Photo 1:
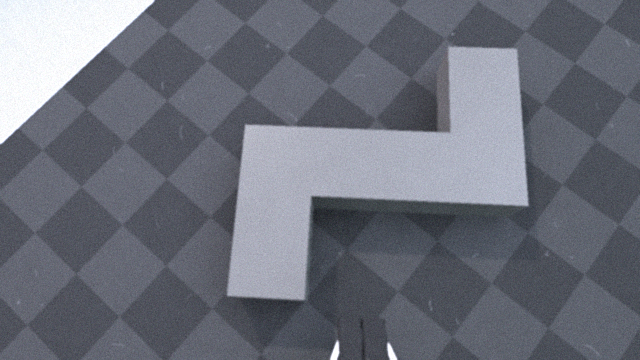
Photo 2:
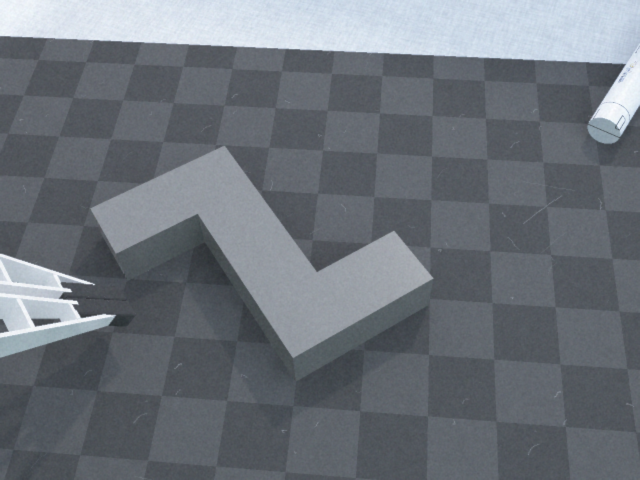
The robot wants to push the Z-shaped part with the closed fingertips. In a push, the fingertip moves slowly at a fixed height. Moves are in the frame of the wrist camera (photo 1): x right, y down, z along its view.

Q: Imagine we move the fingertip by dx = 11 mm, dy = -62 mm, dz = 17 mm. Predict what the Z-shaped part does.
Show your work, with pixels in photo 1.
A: The push goes from (361, 324) to (385, 155).
In photo 1, it goes mostly up.
The center of mass is at (379, 172). Projected to the push's height, it's at (380, 168).
The push's line passes through the center of mass.
Pushing up, through the center of mass, slides it with almost no turn.
Answer: It slides along with almost no turn.

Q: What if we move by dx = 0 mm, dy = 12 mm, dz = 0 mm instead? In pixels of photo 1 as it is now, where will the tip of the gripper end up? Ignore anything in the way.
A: (361, 358)

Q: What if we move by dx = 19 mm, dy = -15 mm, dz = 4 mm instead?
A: (411, 281)

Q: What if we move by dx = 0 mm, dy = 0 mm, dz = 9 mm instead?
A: (359, 317)
